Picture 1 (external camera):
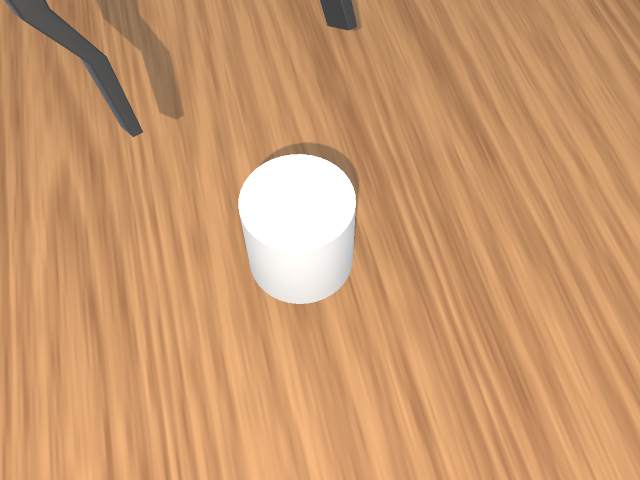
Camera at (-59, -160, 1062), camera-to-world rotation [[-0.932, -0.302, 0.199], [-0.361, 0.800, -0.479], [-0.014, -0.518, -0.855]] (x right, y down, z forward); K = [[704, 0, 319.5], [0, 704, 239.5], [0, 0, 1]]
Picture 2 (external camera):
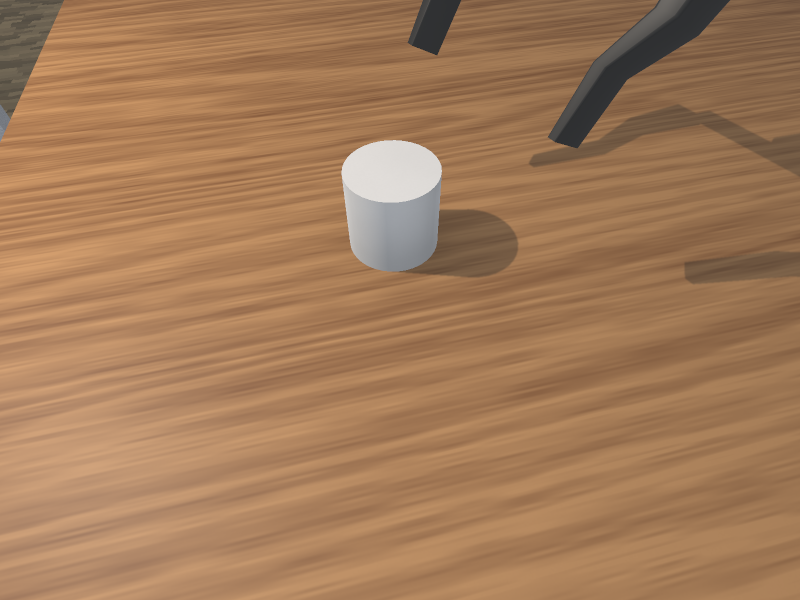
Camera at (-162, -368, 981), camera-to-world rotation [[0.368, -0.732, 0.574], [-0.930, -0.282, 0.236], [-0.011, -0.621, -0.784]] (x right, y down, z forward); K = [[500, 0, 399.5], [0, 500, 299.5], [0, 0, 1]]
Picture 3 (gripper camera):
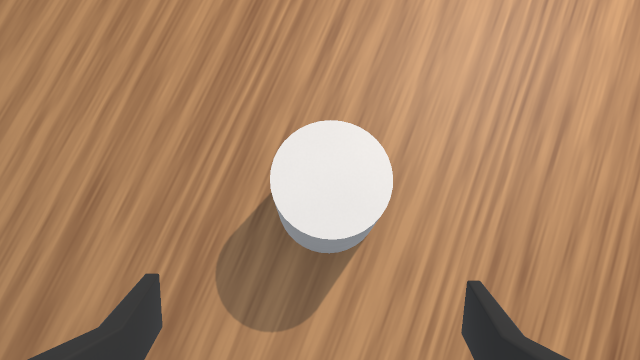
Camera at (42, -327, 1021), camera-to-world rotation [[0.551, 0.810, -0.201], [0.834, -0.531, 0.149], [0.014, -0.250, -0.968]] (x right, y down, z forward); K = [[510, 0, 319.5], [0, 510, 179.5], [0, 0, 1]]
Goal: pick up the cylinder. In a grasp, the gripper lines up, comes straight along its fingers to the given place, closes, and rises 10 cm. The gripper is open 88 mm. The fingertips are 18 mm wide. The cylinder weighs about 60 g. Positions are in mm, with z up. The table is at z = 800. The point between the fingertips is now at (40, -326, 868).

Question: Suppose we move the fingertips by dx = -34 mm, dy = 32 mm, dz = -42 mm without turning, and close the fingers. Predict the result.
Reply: It's held firmly, and lifts cleanly.

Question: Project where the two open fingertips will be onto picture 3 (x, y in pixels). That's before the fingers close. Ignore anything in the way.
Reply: (223, 183) and (446, 188)
